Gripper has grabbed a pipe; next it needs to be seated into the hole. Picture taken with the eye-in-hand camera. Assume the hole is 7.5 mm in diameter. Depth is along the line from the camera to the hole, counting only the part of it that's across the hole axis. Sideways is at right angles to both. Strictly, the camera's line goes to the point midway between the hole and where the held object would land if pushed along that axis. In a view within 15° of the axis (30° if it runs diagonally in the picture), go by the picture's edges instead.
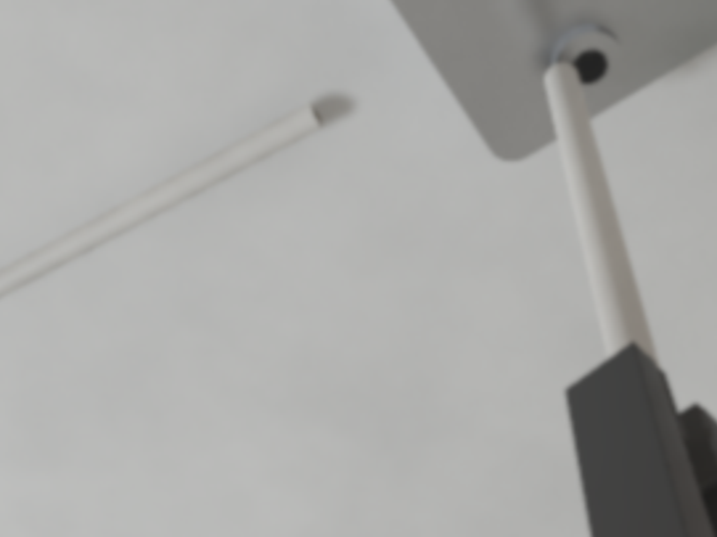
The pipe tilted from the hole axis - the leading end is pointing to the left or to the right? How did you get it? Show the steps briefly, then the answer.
Leading end at (561, 78)
50 mm back along its center line: (592, 199)
If it were straight, that would be at (603, 195)
The difference has a component of 11.6 px to the left
At about 6.11 px/mm, that's 11.6 / 6.11 = 1.9 mm
Its back end leans asin(1.9 / 50) = 2° that way, so its leading end points to the right
So: Right
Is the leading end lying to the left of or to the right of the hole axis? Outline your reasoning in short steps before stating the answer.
Leading end at (561, 78), hole at (589, 66)
Gap along the axis ≈ 1.2 mm
Pushed straight in, it lands at (560, 75)
Its miss has a component of 30.8 px to the left
Scale that way ≈ 5.09 px/mm
Offset = 30.8 / 5.09 = 6.1 mm
So: Left
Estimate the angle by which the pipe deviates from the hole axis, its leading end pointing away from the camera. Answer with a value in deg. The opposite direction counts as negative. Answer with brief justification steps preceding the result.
If it were straight, the pipe would be seen about 24° from end-on
It's seen about 24° from end-on
Its back end leans 24 - 24 = 0°
So: 0
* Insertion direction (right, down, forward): [-0.01, -0.63, 0.77]
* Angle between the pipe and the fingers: 2°
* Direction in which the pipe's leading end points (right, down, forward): [0.03, -0.65, 0.76]
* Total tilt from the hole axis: 2°
